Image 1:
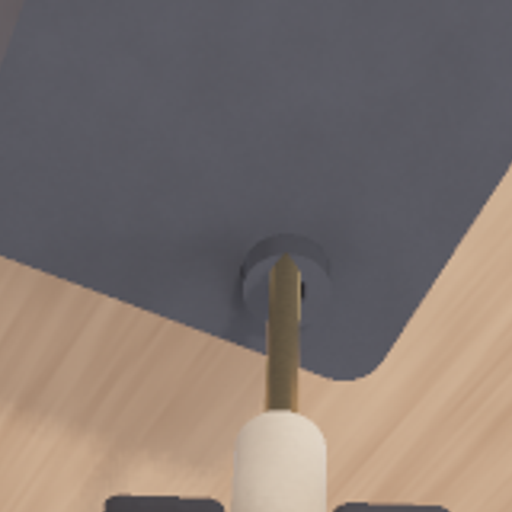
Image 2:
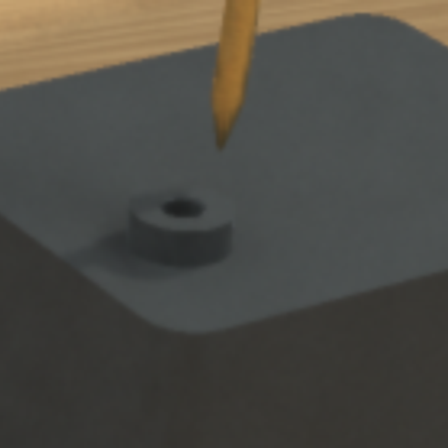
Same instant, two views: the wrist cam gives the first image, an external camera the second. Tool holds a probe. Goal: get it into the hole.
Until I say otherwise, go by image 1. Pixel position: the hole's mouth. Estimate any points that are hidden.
[287, 292]
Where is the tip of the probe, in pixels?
[285, 254]
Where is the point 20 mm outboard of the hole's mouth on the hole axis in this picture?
[291, 422]
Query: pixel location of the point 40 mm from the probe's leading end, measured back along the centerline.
[279, 479]
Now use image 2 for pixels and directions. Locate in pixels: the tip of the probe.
[219, 150]
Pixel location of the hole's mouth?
[182, 207]
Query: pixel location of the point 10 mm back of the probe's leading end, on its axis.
[237, 36]
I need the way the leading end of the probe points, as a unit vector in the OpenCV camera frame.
[-0.11, 0.89, 0.44]
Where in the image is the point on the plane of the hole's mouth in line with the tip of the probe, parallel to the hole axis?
[216, 180]
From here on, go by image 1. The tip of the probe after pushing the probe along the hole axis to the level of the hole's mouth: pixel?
[285, 237]
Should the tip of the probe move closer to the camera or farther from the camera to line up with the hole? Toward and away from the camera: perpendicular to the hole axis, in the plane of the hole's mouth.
Farther
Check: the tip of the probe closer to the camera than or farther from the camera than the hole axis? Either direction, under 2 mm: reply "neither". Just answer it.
Closer
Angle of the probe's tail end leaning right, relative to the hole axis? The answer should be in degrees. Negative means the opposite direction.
-1.5
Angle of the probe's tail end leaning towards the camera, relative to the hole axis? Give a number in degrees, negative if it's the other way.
9.9
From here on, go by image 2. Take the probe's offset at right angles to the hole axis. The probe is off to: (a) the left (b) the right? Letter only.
b
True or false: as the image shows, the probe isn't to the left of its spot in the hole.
True
